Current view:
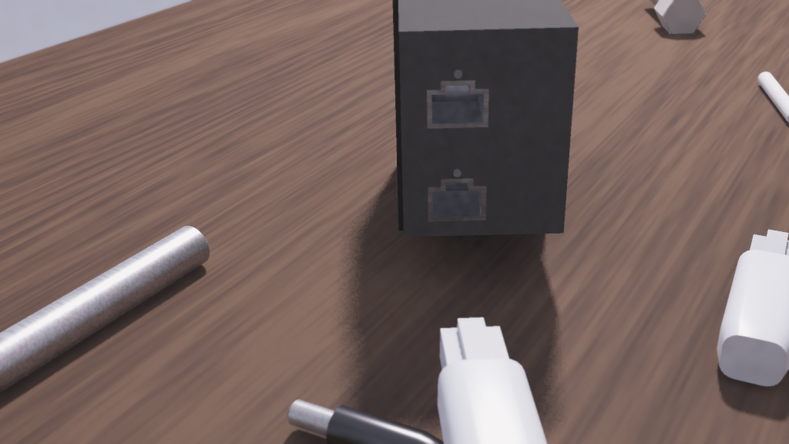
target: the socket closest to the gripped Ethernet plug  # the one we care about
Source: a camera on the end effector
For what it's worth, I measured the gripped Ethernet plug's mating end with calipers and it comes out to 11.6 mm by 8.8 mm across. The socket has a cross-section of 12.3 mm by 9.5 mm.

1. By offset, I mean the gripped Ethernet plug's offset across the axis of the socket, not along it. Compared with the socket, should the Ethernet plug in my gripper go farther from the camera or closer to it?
It should go closer to the camera.
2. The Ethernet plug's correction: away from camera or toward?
Toward the camera.
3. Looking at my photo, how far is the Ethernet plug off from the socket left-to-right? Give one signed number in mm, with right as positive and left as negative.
-1 mm
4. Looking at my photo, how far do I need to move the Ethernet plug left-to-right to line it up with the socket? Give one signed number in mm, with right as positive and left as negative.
+1 mm
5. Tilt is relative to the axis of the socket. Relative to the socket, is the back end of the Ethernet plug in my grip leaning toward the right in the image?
Yes
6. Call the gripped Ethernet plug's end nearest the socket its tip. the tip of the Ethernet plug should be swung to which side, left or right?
right
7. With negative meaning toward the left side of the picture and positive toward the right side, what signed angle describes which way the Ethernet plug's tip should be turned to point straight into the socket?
+4°
